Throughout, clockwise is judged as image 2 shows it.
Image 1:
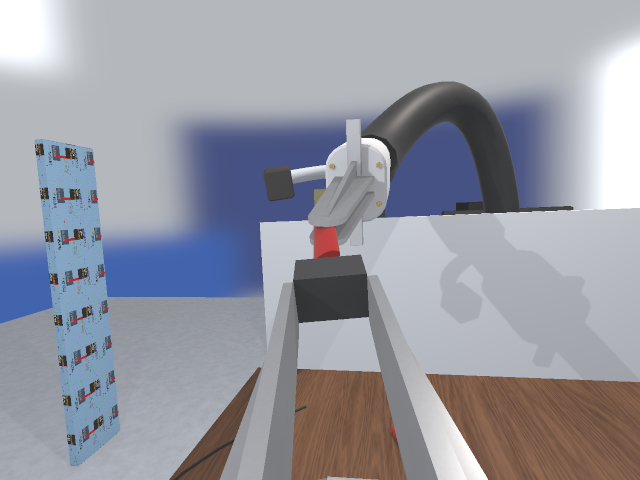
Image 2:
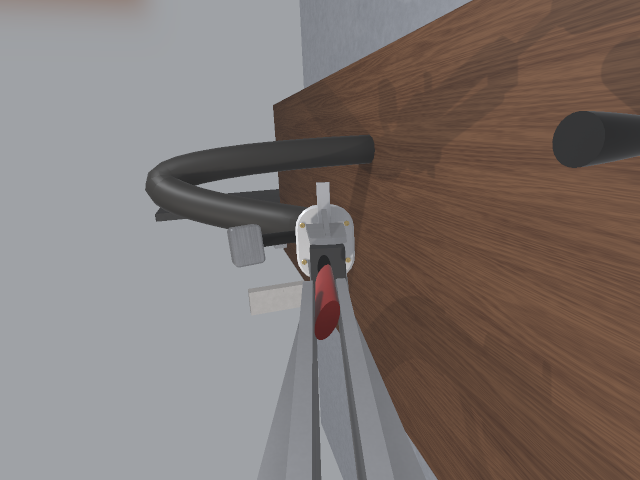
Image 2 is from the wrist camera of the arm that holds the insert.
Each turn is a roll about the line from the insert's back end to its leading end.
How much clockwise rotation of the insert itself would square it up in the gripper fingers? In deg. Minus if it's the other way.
-28
